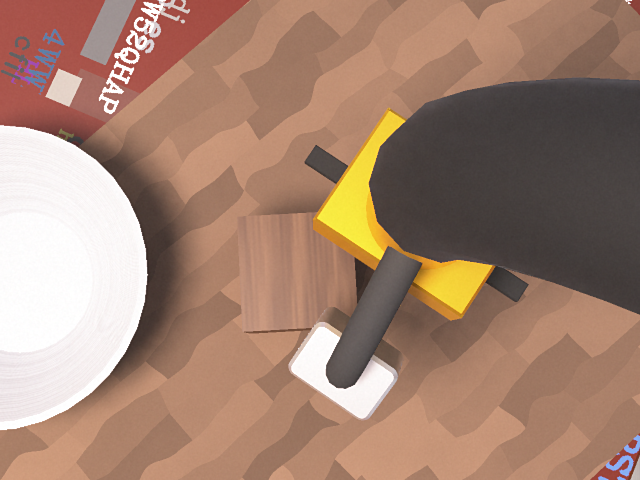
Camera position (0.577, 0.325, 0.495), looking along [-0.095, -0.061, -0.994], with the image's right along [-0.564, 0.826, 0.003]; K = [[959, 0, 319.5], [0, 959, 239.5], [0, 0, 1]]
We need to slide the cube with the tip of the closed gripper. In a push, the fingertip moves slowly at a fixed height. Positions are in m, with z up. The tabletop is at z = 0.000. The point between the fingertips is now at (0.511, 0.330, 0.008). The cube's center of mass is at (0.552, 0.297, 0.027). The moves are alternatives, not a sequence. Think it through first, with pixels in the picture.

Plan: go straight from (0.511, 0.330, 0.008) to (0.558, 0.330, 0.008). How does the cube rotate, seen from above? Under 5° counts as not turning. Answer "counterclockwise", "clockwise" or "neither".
Center of mass: (298, 275)
Path: (396, 247) to (346, 323)
Looking along the push, its line passes 0.033 m left of the center of mass.
Pushing on the left turns it clockwise.
Answer: clockwise

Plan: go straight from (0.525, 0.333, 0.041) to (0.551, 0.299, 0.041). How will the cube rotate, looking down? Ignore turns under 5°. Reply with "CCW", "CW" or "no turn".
Center of mass: (298, 275)
Path: (391, 267) to (302, 272)
The line of the push goes through the center of mass.
That leaves almost no lever to turn it.
Answer: no turn

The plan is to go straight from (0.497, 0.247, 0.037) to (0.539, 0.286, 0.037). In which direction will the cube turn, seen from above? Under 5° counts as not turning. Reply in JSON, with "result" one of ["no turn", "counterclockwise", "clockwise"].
Center of mass: (298, 275)
Path: (277, 121) to (294, 237)
Looking along the push, its line passes 0.001 m left of the center of mass.
That leaves almost no lever to turn it.
Answer: {"result": "no turn"}

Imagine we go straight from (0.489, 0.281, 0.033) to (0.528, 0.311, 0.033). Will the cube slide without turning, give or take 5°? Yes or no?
Center of mass: (298, 275)
Path: (343, 150) to (349, 249)
Looking along the push, its line passes 0.026 m left of the center of mass.
Pushing on the left turns it clockwise.
Answer: No

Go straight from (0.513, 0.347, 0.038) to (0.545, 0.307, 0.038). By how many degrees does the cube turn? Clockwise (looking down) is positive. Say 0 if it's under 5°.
Center of mass: (298, 275)
Path: (429, 265) to (322, 271)
The line of the push goes through the center of mass.
That leaves almost no lever to turn it.
Answer: 0
